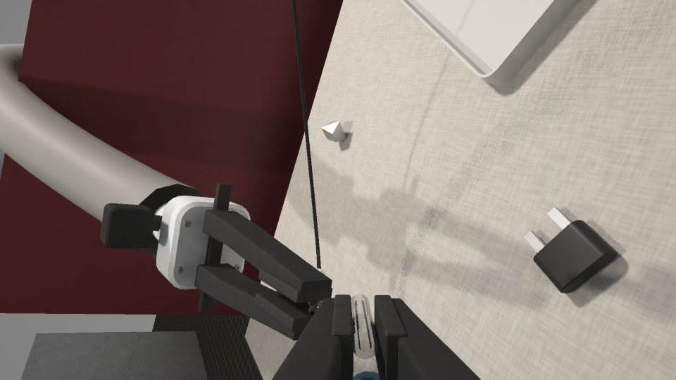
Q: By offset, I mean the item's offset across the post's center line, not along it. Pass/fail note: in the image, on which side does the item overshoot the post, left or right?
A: Right
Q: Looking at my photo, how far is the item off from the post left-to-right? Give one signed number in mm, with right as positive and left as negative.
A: +22 mm
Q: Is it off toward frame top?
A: Yes
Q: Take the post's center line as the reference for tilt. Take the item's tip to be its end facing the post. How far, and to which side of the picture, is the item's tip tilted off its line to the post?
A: 2° to the right
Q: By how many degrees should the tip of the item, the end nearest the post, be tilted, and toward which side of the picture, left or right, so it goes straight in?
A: 2° to the left
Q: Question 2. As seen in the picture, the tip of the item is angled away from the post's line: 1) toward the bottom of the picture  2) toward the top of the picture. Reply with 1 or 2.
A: 2
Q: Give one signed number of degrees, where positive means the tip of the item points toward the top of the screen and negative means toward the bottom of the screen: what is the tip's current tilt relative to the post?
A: 4
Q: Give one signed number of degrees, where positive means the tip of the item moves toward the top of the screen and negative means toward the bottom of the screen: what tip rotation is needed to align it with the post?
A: -4
